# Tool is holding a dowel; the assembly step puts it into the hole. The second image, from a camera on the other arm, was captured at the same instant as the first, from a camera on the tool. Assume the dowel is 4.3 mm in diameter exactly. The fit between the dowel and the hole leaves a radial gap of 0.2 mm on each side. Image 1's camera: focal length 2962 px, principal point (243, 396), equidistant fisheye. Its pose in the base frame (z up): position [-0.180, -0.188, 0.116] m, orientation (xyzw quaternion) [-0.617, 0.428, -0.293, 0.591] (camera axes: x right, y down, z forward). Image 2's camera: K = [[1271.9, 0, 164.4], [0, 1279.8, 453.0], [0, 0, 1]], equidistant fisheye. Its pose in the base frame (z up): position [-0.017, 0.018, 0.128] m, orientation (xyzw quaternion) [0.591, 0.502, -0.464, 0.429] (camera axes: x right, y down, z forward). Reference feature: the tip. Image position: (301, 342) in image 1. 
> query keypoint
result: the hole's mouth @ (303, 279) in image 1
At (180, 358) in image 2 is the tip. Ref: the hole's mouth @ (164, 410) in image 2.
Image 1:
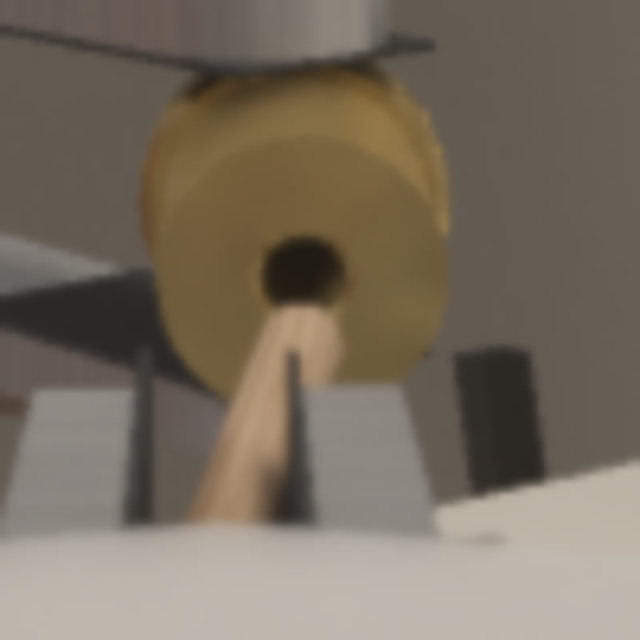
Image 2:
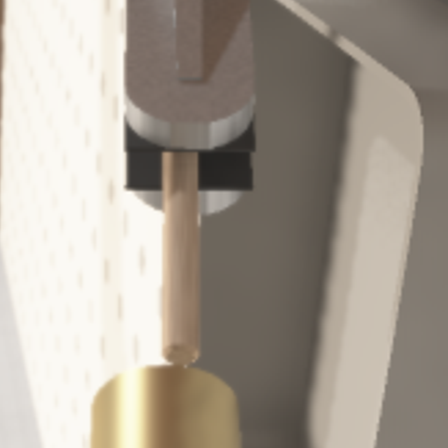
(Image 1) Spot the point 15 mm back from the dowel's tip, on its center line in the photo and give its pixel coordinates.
(271, 426)

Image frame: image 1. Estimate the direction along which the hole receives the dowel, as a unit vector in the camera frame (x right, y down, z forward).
[-0.01, -0.28, 0.96]

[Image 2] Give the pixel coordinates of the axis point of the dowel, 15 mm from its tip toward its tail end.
(180, 249)

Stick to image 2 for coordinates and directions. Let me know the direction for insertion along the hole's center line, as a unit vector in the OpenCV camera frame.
[0.00, 0.82, -0.57]

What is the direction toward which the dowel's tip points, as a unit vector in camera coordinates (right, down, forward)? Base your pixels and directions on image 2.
[-0.01, 0.89, -0.46]

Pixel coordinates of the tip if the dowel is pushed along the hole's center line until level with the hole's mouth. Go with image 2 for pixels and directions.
(180, 409)

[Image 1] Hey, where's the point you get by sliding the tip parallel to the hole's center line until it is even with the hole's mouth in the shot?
(298, 308)

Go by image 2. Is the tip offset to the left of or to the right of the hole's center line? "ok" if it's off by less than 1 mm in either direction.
right

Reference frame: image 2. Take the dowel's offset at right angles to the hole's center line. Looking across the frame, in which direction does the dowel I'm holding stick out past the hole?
To the right.

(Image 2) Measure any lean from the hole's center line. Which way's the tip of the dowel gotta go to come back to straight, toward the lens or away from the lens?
Toward

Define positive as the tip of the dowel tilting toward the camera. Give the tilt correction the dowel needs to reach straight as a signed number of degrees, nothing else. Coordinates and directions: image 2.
7

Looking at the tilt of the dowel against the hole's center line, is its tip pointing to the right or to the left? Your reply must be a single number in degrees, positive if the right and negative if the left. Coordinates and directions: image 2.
-1
